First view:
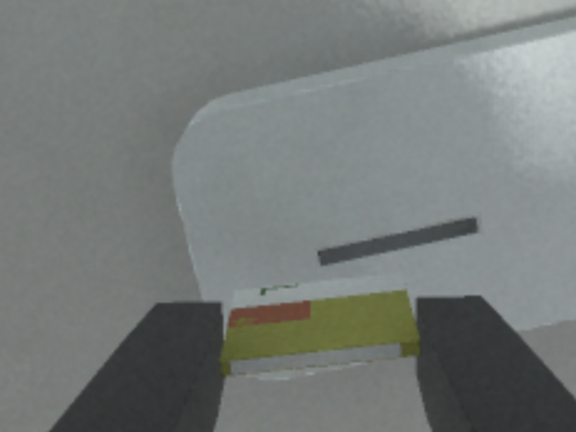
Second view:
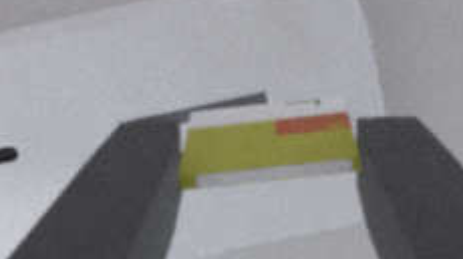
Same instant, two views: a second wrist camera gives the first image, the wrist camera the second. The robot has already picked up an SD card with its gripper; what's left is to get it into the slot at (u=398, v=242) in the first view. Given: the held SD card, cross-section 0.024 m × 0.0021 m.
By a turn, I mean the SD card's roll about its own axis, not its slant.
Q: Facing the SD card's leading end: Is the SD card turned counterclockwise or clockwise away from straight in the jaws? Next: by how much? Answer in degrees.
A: Clockwise, 5 deg
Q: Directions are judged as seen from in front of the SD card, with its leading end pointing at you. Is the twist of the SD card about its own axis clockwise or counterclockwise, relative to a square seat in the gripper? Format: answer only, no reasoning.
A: Clockwise
